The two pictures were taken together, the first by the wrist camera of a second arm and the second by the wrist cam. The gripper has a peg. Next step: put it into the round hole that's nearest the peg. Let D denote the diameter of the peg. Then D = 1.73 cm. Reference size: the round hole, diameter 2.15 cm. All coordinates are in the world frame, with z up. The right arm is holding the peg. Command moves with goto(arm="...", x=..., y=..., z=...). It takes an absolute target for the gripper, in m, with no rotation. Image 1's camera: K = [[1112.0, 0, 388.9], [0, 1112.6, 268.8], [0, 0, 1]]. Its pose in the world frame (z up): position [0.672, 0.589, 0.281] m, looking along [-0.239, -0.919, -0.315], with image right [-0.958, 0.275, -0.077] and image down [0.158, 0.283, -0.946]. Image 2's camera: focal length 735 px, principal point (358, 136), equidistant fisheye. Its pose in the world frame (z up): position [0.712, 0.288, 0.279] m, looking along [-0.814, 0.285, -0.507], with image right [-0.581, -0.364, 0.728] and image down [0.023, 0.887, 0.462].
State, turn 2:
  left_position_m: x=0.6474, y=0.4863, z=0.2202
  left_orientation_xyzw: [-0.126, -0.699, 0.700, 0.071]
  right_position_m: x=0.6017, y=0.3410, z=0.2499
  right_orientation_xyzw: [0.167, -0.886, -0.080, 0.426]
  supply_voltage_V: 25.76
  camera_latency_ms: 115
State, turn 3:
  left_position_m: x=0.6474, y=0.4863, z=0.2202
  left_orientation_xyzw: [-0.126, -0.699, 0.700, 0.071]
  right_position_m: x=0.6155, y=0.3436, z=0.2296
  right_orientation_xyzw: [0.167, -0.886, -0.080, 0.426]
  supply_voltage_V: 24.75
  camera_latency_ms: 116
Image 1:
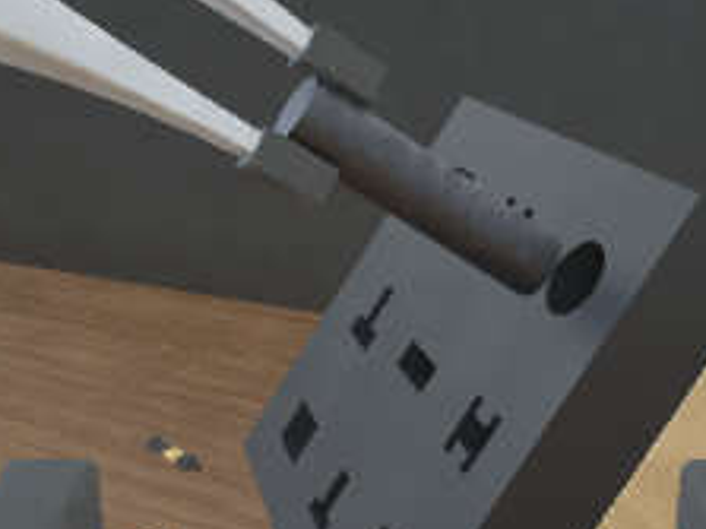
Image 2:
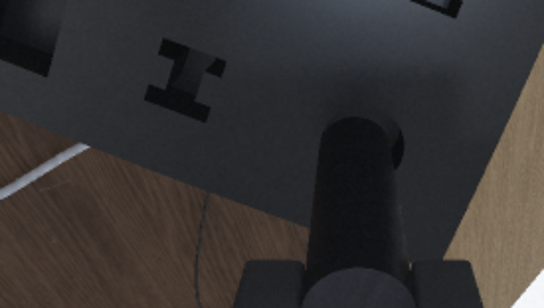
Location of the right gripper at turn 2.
x=0.6017, y=0.3410, z=0.2499
